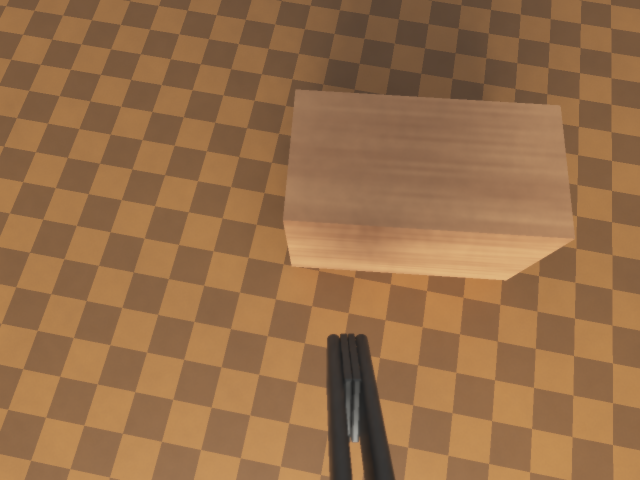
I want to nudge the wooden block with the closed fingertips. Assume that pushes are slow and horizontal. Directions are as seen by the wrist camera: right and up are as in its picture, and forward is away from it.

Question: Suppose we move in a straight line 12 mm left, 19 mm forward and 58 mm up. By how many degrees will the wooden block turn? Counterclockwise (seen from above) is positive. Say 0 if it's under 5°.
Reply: -24

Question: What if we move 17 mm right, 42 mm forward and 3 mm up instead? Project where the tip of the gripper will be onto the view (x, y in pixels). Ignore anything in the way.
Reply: (381, 327)

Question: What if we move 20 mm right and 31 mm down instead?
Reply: (408, 456)

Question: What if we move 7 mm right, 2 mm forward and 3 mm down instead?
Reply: (368, 370)

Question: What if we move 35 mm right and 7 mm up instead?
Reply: (451, 339)
